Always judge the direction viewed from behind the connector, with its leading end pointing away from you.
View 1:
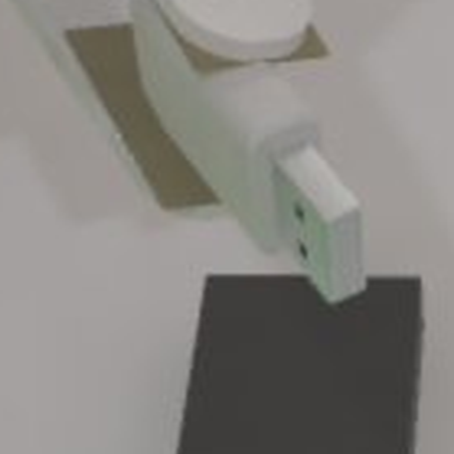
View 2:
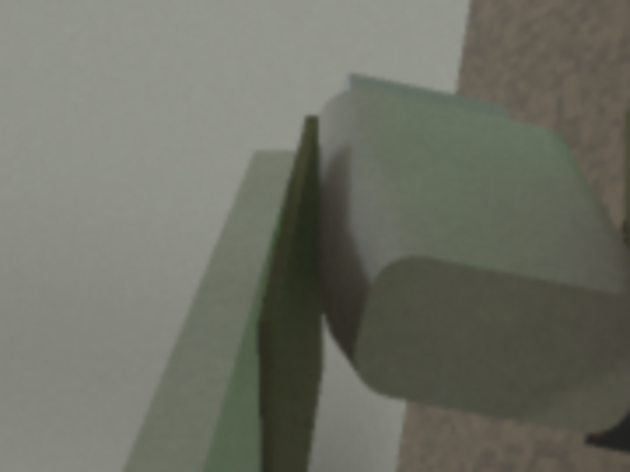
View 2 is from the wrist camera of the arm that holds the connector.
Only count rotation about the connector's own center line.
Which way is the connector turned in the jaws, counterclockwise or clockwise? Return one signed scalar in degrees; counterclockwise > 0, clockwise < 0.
-15
